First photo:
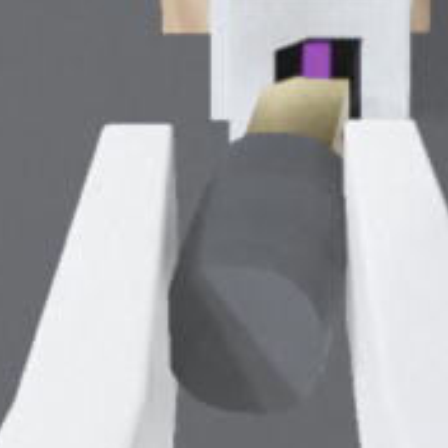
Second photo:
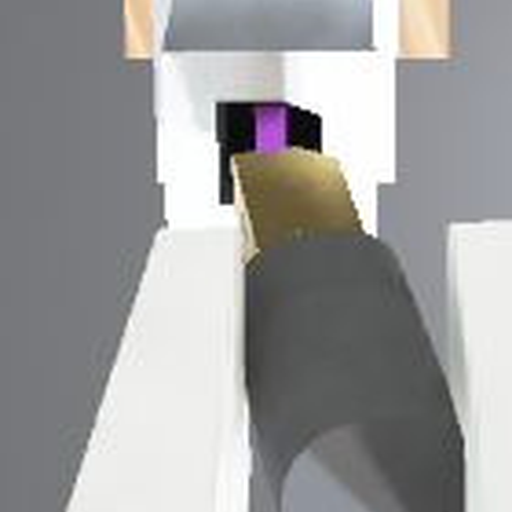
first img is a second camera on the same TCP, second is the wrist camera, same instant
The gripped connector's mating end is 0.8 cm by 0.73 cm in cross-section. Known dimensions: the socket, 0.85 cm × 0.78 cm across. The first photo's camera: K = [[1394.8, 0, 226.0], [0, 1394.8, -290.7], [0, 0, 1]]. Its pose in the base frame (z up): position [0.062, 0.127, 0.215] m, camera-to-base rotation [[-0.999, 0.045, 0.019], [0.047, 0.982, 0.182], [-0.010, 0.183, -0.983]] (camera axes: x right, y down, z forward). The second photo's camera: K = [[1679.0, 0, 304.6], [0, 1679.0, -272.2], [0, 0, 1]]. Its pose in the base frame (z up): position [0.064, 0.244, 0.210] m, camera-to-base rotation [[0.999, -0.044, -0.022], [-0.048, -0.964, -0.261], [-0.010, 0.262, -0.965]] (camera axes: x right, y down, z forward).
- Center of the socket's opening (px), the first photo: (317, 82)
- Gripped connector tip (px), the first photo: (305, 122)
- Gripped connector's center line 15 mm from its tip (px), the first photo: (277, 216)
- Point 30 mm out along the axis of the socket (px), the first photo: (341, 282)
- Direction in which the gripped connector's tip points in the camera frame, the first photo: [0.19, -0.17, 0.97]
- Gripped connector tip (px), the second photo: (286, 198)
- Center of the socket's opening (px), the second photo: (270, 152)
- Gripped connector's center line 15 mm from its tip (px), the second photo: (326, 330)
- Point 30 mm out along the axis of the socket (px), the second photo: (254, 425)
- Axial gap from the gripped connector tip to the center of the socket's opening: 0.68 cm
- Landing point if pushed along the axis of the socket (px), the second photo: (288, 148)
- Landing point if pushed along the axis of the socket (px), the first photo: (302, 85)

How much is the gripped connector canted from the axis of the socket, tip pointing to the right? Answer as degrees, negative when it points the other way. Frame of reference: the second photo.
-10.4

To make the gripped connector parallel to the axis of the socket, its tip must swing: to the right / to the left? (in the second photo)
Right

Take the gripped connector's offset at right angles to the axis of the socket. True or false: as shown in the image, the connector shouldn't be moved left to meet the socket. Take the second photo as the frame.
False

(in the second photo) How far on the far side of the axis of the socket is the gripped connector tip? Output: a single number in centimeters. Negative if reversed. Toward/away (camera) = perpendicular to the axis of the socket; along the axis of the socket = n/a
-0.04

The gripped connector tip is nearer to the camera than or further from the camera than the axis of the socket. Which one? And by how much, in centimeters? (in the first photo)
0.02 cm further

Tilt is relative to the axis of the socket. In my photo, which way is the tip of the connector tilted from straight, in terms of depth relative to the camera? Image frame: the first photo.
Away from the camera

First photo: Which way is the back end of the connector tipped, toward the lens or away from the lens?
Toward the lens

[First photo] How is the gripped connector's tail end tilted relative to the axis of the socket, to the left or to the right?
Left

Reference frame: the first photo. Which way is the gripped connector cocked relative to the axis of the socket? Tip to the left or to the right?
Right
